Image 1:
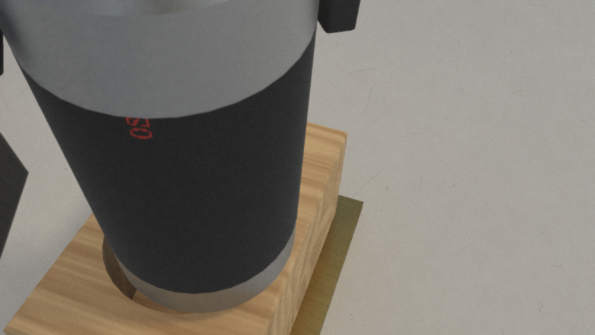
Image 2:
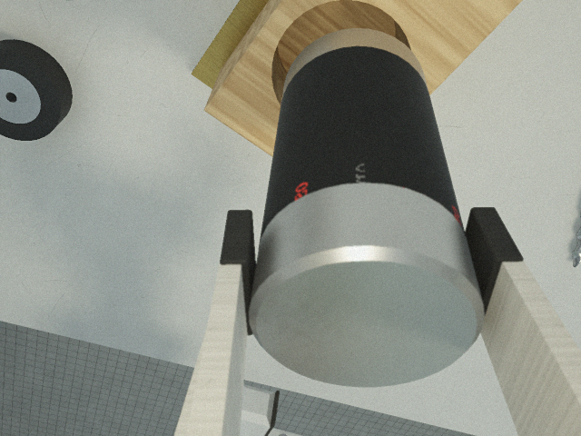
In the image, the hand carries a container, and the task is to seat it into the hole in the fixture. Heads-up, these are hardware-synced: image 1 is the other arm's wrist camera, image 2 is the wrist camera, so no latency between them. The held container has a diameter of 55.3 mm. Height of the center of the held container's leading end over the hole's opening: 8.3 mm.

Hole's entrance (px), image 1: (192, 235)
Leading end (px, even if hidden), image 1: (206, 229)
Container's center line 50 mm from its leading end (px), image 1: (189, 130)
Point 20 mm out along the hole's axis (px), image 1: (186, 196)
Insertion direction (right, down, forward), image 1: [-0.05, 0.68, 0.73]
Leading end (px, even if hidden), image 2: (353, 94)
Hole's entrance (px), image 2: (341, 74)
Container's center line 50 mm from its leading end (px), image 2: (356, 173)
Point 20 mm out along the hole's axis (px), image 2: (345, 93)
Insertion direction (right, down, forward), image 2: [0.02, -0.57, 0.82]
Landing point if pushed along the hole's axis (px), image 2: (351, 87)
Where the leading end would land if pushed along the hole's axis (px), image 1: (208, 244)

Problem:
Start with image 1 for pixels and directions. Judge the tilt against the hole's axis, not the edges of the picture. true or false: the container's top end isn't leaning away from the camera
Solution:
true

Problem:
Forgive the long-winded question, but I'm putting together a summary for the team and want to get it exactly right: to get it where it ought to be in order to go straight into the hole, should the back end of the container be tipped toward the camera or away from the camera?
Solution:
Away

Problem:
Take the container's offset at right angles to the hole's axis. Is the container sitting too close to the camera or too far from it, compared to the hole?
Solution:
Too close

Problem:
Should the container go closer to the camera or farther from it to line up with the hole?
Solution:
Farther

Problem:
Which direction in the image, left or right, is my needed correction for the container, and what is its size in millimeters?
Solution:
Left, 4.9 mm

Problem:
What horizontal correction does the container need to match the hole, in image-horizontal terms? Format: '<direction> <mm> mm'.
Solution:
left 4.9 mm

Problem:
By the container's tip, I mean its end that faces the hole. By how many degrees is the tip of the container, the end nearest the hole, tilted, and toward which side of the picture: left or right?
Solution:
2° to the right
